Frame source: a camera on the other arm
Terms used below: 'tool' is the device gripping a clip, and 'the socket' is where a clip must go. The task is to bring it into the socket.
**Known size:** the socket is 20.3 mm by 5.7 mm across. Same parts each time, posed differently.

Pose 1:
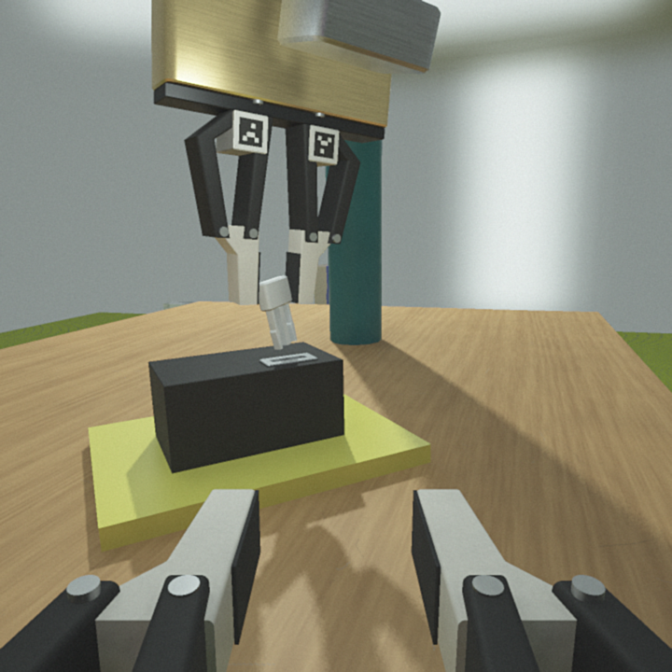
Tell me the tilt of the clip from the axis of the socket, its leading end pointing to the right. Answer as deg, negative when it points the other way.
10
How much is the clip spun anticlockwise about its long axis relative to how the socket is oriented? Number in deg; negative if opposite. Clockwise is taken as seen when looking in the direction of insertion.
36
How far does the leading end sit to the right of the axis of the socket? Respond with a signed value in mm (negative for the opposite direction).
-1
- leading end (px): (286, 344)
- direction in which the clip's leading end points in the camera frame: [0.20, 0.96, 0.21]

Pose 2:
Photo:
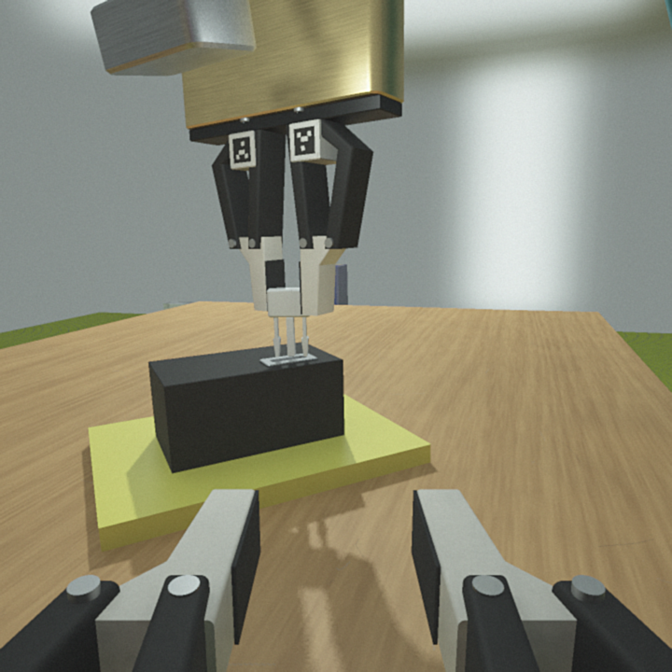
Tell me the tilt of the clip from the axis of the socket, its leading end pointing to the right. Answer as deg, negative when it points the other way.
0
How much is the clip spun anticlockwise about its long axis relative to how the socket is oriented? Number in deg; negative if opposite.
-30
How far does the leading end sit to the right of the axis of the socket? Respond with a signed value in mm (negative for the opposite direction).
2
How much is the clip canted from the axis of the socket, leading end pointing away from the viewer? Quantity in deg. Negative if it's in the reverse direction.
0
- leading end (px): (291, 355)
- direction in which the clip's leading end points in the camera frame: [0.02, 0.98, 0.20]

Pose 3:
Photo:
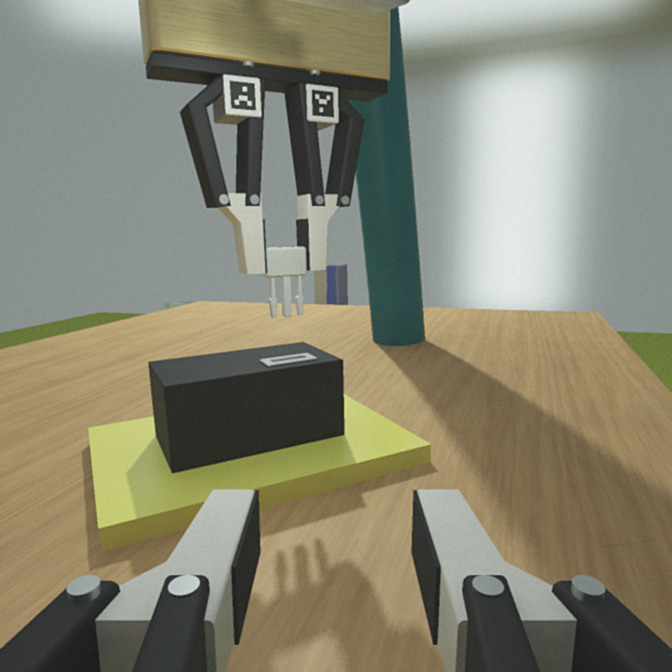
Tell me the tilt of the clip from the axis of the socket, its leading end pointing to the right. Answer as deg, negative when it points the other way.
0
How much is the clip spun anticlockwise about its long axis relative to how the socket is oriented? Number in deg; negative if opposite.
0
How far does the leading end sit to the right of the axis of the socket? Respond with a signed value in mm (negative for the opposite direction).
0
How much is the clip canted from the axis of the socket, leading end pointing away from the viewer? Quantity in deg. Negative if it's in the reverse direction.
0
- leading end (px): (287, 316)
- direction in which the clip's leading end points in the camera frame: [0.02, 0.98, 0.20]

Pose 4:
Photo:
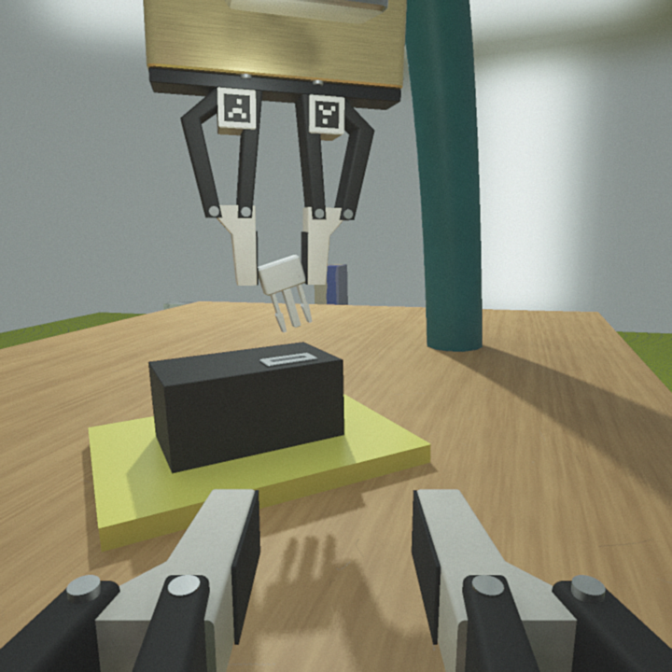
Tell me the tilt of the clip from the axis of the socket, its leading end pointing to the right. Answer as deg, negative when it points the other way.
14
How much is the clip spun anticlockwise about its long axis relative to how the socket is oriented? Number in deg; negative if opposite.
-3
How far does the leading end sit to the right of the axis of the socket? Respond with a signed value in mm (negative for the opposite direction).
5
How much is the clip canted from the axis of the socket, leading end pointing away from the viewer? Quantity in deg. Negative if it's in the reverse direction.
6
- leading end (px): (296, 326)
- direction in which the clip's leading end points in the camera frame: [0.25, 0.92, 0.31]

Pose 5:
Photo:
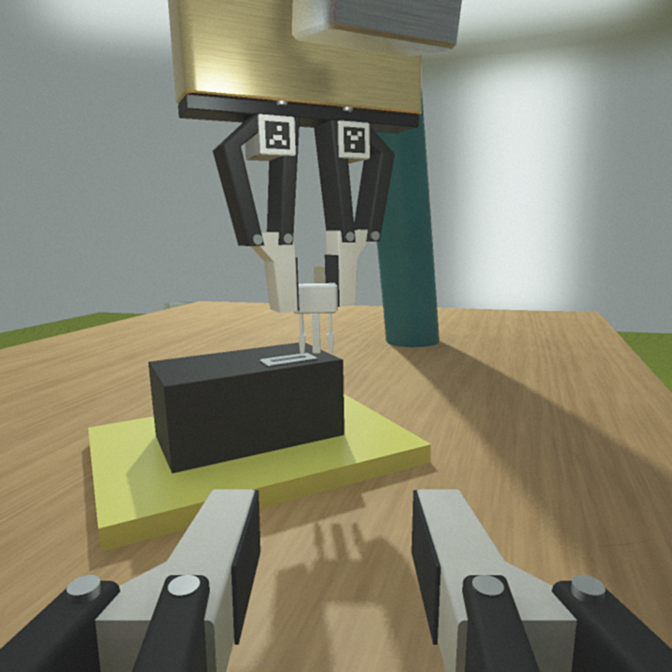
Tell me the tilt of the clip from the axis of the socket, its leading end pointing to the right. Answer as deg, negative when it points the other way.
0
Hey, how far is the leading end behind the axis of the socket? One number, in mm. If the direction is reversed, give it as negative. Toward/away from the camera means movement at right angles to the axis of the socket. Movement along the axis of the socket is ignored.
-8
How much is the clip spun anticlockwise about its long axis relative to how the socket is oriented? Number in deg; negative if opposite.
-30
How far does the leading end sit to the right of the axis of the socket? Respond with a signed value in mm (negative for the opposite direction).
15
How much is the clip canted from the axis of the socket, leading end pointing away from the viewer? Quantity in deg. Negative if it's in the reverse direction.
0
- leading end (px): (316, 352)
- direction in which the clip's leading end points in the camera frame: [0.02, 0.98, 0.20]

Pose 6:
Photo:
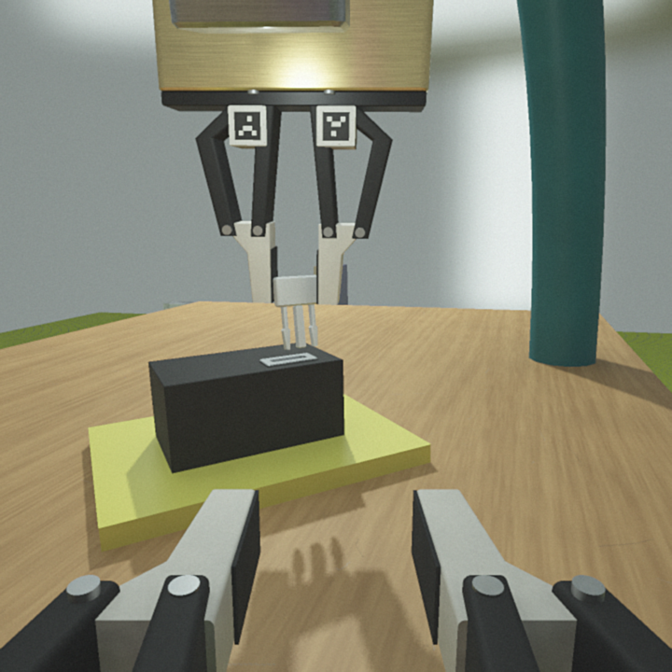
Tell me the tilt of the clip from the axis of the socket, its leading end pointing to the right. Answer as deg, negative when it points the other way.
3
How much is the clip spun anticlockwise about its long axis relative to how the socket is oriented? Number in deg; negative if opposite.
0
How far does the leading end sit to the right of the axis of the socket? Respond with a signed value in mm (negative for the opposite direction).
7
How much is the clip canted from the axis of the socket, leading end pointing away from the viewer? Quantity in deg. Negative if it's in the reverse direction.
-8
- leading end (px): (301, 347)
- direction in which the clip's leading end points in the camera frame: [0.08, 0.99, 0.07]
